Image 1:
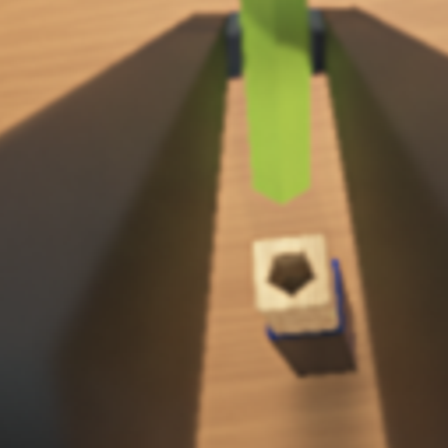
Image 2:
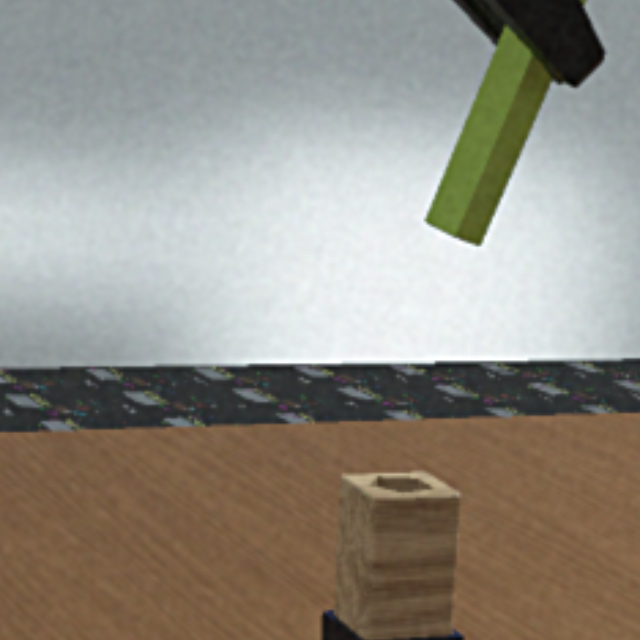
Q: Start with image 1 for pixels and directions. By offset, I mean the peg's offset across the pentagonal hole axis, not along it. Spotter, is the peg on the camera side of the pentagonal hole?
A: No

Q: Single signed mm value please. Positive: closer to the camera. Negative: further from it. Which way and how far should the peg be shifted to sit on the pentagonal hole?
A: 3.3

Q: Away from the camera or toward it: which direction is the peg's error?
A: Away from the camera.

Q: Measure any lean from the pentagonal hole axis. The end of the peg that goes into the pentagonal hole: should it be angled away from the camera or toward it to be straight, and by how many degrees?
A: Away from the camera, 15°

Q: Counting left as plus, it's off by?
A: -5.7 mm

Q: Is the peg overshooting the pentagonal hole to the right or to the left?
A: right

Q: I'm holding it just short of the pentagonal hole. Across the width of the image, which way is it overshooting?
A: To the right.

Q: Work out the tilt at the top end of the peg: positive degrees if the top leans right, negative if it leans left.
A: +12°

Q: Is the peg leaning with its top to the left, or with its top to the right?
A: Top to the right

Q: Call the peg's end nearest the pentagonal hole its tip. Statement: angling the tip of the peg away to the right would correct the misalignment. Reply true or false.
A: true
